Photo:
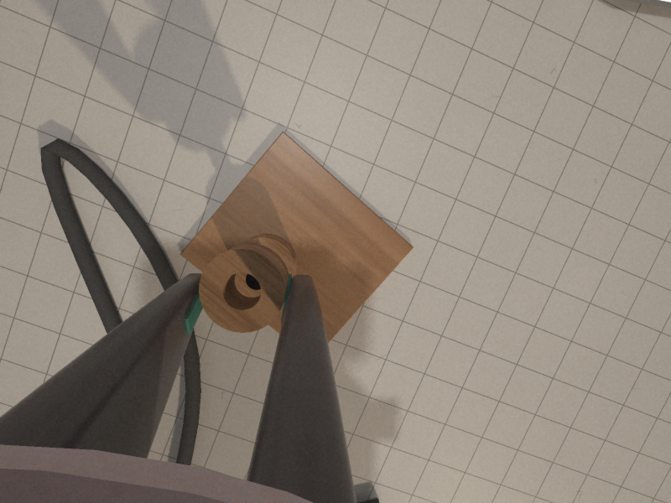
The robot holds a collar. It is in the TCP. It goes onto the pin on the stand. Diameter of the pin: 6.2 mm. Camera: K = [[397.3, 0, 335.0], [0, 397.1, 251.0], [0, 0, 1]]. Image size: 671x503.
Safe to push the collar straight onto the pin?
Yes. It's lined up and straight, so slide it straight on.

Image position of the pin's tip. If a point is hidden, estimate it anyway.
(256, 279)

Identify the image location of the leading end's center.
(251, 280)

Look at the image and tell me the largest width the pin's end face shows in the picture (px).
21 px

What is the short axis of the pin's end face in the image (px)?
20 px

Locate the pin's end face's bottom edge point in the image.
(256, 289)

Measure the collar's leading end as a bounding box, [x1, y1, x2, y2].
[213, 243, 289, 317]

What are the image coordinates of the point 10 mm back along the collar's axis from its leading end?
(244, 288)

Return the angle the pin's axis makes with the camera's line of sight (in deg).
14 degrees

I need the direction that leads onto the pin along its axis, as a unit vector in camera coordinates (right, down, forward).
[-0.06, -0.14, 0.99]

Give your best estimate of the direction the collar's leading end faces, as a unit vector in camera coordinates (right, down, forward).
[-0.03, -0.13, 0.99]

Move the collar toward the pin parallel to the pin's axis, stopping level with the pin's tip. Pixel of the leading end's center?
(252, 279)
